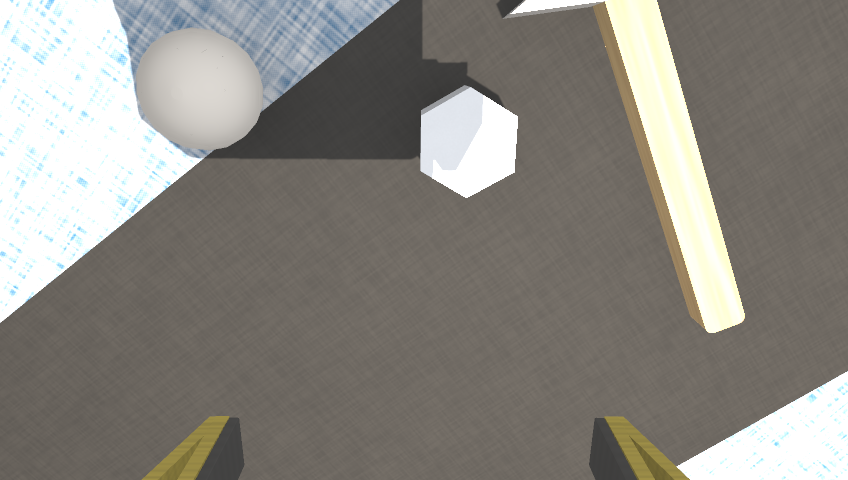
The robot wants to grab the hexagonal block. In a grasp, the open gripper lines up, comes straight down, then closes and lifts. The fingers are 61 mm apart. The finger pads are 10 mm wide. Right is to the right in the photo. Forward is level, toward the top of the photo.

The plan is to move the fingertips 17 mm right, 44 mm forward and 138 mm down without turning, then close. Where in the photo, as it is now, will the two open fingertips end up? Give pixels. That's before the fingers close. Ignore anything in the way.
[384, 117] and [538, 118]

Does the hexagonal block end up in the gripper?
Yes
